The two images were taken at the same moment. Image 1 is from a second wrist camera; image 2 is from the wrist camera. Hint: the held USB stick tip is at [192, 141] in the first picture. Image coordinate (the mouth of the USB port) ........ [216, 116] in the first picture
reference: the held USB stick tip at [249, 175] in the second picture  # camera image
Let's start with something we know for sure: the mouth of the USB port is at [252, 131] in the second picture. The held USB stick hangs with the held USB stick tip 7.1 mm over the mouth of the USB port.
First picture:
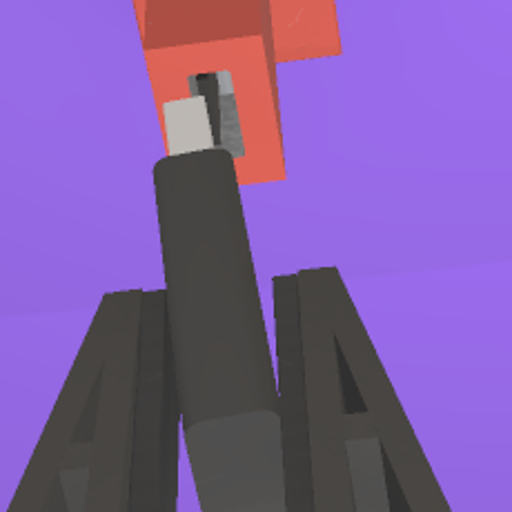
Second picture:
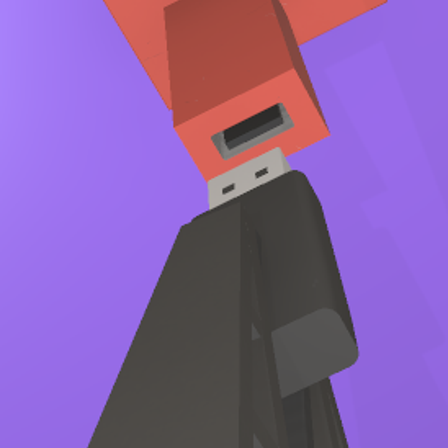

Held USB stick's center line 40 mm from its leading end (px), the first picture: [239, 444]
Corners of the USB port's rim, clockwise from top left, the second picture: [209, 136], [281, 101], [295, 126], [224, 161]
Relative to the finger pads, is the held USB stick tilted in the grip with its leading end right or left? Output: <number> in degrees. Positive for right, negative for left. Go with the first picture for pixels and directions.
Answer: -5
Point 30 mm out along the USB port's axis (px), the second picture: [278, 247]
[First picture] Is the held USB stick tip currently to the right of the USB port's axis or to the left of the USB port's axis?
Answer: Left
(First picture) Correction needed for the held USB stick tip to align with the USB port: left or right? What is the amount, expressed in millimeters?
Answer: Right, 3 mm
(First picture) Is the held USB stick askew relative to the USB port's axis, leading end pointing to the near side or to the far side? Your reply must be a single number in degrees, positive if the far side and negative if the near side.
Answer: 1
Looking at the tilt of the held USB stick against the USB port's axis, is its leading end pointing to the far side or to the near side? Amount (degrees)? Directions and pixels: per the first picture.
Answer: Far side, 1°
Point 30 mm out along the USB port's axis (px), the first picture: [222, 316]
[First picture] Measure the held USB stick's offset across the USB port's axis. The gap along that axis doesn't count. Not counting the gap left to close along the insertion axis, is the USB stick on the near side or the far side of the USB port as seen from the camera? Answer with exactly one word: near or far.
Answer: near
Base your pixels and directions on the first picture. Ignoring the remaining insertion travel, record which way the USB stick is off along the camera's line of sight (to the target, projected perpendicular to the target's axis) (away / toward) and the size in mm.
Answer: Toward, 2 mm
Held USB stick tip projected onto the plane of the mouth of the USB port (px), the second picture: [244, 151]
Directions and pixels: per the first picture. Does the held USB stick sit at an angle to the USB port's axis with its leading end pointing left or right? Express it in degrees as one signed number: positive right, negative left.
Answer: -5
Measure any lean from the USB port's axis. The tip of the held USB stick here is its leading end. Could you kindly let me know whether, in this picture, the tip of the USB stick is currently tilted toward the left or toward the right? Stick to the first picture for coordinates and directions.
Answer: The tip is tilted toward the left.
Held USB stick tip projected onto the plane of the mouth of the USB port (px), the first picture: [191, 101]
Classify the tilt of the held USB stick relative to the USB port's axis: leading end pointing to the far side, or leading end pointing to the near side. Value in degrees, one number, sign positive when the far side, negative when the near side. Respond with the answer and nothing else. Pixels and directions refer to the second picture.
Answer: 5
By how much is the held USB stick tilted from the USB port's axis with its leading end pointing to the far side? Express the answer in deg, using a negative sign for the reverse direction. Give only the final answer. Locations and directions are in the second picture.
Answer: 5
